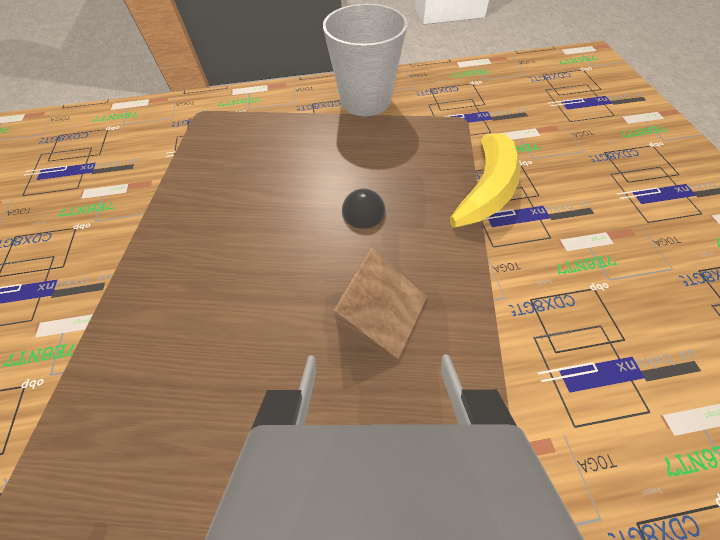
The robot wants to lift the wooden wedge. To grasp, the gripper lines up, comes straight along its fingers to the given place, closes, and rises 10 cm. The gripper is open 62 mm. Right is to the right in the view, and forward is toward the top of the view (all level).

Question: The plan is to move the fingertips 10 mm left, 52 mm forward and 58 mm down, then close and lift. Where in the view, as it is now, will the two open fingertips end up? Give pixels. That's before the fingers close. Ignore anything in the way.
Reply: [317, 313] and [403, 313]

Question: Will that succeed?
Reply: No.
